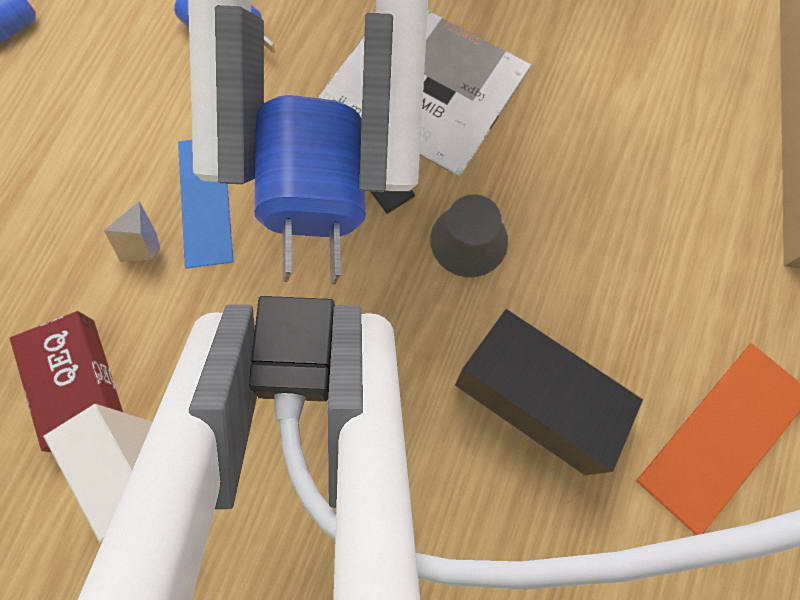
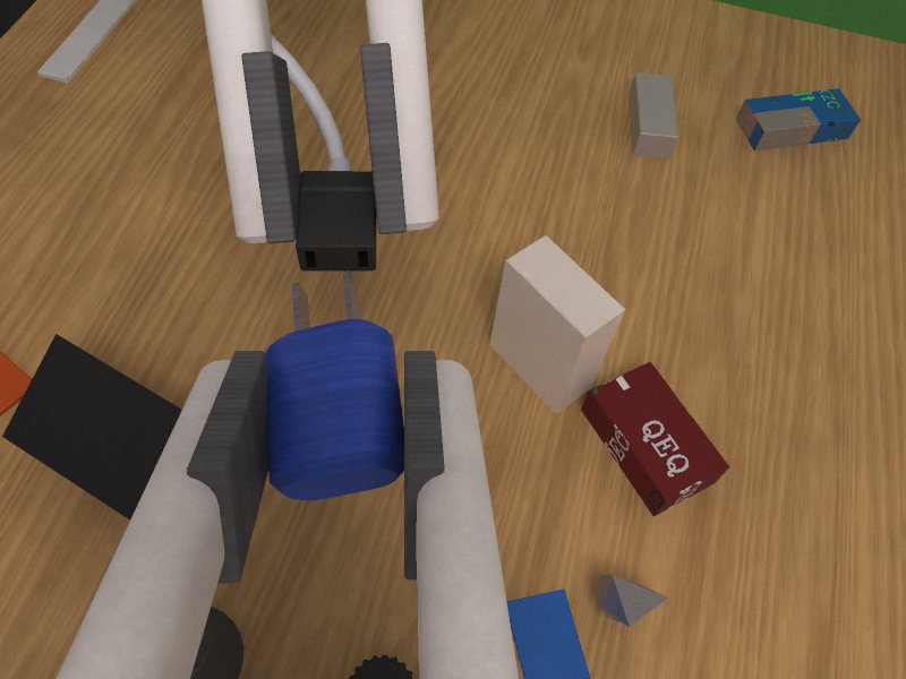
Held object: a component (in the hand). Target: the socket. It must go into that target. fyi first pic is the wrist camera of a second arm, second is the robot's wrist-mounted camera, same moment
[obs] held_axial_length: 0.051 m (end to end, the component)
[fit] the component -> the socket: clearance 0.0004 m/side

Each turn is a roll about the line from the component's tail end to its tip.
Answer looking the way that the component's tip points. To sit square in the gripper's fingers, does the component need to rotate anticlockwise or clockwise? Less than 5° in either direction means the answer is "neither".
clockwise
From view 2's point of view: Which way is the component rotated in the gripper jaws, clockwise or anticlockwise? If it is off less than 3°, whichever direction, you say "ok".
anticlockwise
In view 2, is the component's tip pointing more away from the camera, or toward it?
away
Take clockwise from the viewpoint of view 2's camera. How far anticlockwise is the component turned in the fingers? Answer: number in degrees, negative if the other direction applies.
16
